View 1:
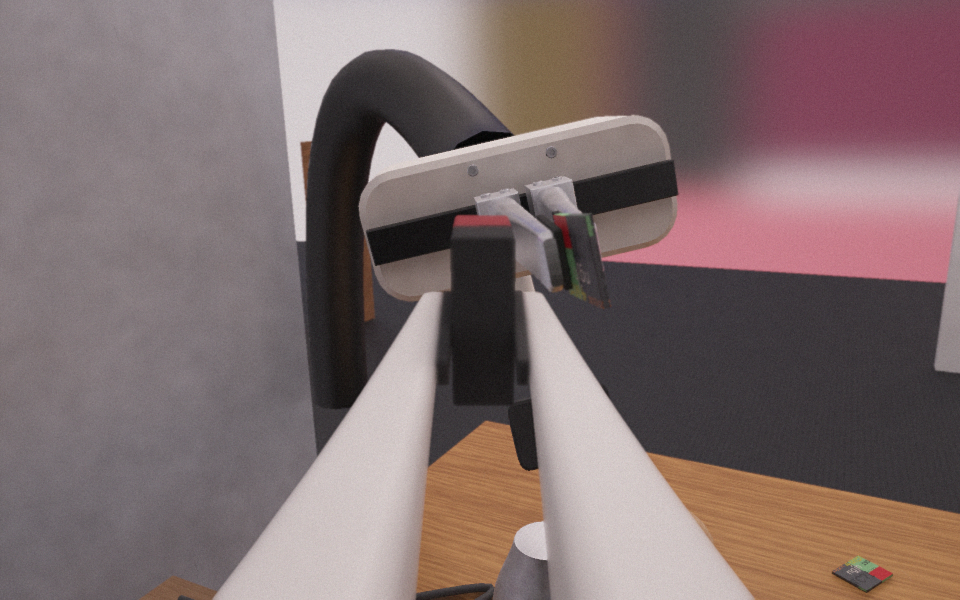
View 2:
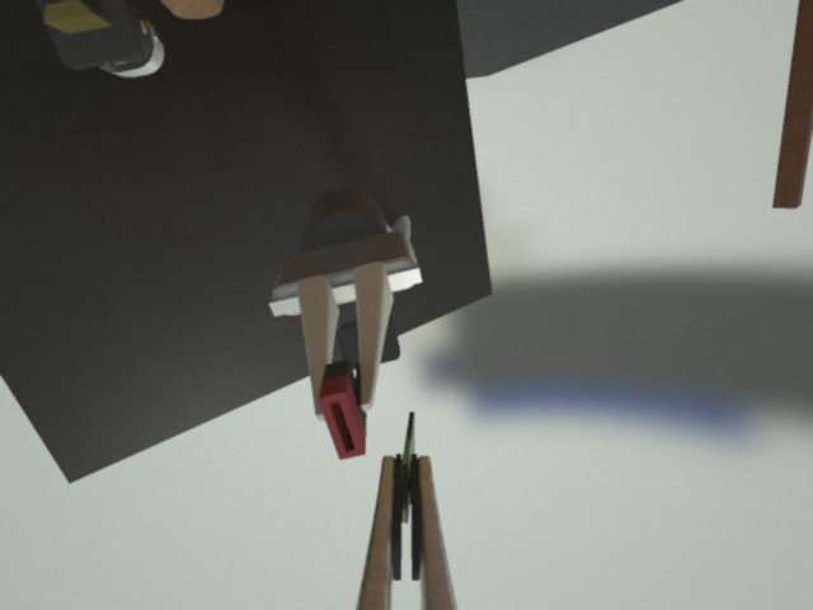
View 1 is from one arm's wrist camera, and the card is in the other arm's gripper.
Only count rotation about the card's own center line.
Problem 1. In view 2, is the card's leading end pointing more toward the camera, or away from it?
away
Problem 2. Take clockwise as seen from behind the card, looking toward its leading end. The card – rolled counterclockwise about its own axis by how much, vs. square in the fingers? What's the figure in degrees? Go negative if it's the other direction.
0.0
